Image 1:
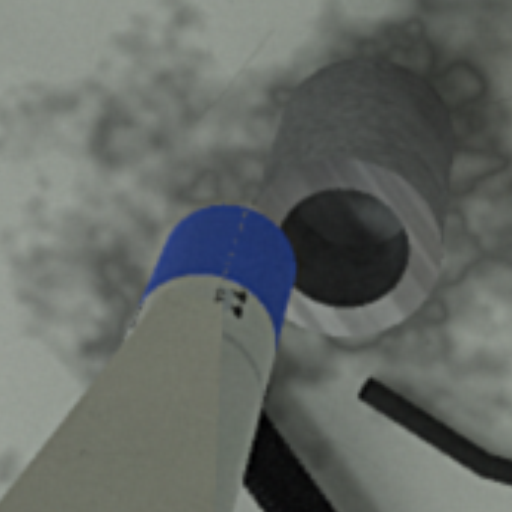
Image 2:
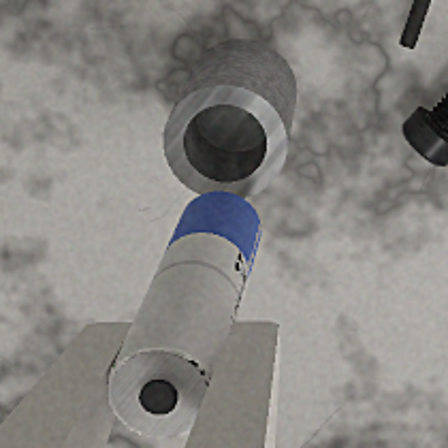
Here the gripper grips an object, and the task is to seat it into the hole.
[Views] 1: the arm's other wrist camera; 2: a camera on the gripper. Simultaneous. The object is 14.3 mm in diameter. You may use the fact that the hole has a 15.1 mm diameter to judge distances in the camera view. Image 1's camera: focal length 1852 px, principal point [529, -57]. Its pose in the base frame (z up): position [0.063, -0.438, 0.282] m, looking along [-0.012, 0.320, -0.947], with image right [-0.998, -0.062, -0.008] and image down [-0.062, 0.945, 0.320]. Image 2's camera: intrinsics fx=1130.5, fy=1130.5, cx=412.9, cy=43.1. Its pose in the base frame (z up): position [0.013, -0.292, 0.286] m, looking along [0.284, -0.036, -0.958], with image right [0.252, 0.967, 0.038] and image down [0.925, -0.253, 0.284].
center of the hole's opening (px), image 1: [343, 248]
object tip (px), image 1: [229, 264]
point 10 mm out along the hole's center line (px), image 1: [333, 293]
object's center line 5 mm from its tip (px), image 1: [221, 286]
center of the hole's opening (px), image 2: [225, 143]
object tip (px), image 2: [220, 227]
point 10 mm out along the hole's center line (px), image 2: [218, 165]
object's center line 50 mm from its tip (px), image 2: [159, 394]
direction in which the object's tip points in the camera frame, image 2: [0.00, -0.29, 0.96]
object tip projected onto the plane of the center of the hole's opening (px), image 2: [228, 202]
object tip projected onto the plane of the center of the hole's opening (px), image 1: [244, 219]

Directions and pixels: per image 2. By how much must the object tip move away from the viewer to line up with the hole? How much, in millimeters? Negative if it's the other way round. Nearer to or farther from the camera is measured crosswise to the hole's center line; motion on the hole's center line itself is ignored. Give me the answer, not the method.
-11.0
